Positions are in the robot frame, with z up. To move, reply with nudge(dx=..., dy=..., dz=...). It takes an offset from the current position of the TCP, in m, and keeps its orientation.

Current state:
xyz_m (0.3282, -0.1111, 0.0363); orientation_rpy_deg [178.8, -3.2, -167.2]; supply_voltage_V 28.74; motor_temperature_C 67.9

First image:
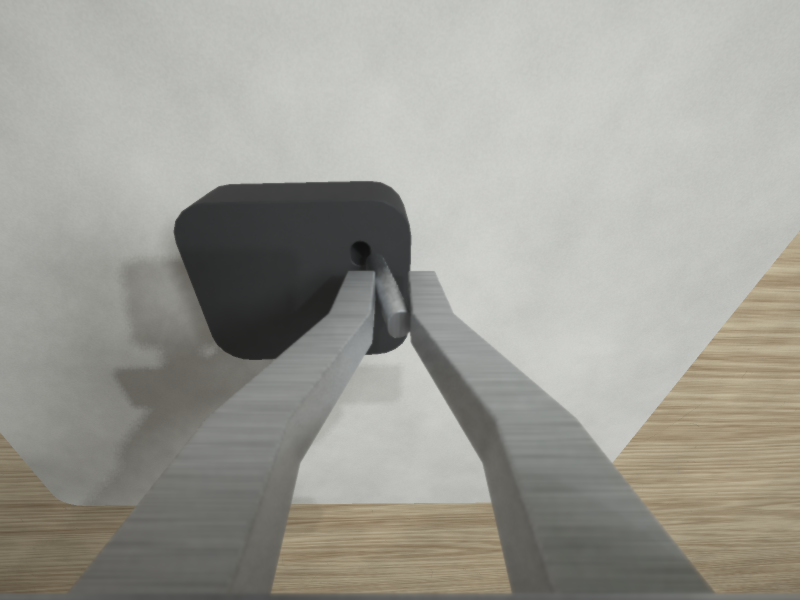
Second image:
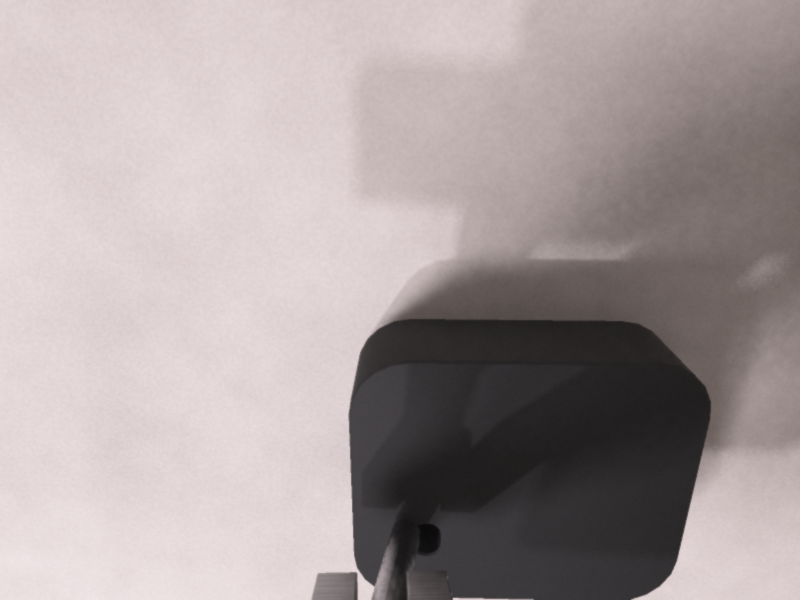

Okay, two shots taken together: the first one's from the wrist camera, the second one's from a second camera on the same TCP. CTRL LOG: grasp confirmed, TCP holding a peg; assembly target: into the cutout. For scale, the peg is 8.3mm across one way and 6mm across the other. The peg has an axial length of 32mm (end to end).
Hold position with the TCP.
nudge(dx=0.0000, dy=0.0000, dz=0.0000)

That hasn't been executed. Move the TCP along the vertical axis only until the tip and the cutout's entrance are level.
nudge(dx=0.0000, dy=0.0000, dz=-0.0016)
